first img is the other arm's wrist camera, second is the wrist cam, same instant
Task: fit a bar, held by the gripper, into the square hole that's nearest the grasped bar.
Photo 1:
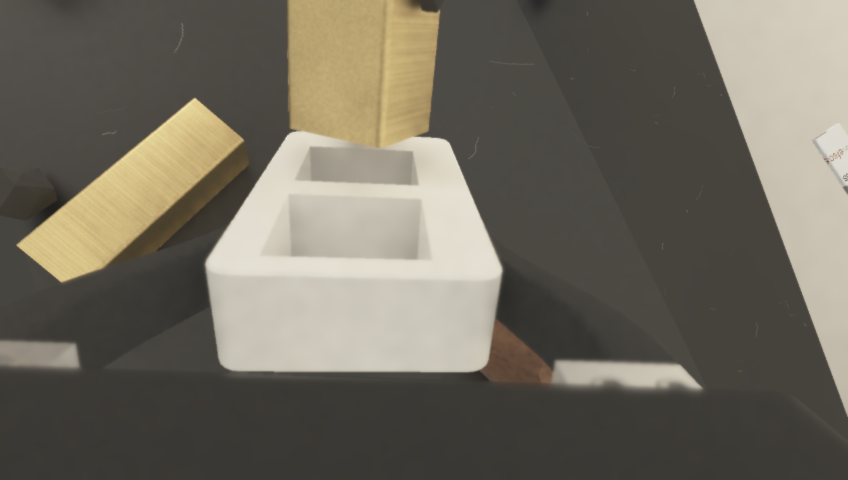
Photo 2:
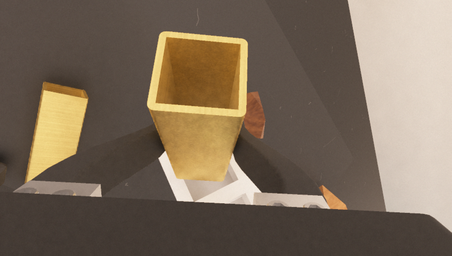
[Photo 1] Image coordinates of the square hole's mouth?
(360, 164)
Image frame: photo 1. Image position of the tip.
(361, 129)
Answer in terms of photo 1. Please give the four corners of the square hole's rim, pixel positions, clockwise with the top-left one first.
(310, 146), (412, 151), (419, 185), (294, 180)
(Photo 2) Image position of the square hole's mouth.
(205, 168)
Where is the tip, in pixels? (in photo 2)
(201, 156)
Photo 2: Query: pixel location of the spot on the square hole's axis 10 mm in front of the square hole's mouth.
(205, 165)
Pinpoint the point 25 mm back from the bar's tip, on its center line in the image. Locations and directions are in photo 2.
(201, 143)
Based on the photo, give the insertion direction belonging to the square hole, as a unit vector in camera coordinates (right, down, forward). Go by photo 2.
[-0.07, 0.35, 0.93]
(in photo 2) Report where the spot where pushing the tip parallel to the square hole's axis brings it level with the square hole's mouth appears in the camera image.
(202, 160)
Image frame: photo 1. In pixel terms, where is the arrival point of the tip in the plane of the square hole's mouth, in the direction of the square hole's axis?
(361, 157)
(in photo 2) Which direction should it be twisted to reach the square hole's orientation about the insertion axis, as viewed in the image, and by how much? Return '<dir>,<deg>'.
counterclockwise,29.8
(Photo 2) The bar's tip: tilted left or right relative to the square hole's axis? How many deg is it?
0.8 deg left
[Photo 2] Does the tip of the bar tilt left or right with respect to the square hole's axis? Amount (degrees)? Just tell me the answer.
0.8 deg left
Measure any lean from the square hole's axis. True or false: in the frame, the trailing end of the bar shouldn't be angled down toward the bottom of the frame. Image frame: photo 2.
False
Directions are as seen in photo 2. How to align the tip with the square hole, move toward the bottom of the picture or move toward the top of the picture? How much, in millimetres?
5.7 mm down
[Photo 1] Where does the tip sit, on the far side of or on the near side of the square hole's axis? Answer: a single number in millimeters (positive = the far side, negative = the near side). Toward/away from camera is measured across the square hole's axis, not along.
6.3
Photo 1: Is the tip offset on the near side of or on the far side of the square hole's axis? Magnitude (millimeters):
6.3 mm to the far side
